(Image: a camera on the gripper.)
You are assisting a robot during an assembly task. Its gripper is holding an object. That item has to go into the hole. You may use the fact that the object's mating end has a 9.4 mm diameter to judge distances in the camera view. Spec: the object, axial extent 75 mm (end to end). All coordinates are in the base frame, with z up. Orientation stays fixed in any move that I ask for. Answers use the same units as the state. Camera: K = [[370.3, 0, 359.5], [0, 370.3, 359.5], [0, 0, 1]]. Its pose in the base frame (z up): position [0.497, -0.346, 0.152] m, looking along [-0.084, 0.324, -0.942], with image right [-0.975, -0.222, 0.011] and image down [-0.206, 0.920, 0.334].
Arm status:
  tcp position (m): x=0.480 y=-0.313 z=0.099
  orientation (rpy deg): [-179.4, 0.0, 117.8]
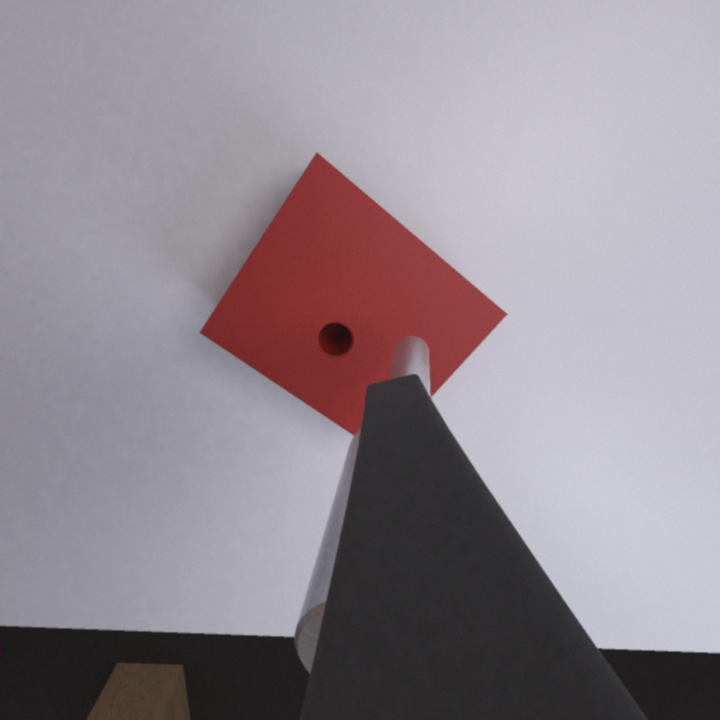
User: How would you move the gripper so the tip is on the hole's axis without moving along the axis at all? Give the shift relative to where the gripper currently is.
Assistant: x=0.021 y=0.009 z=0.000
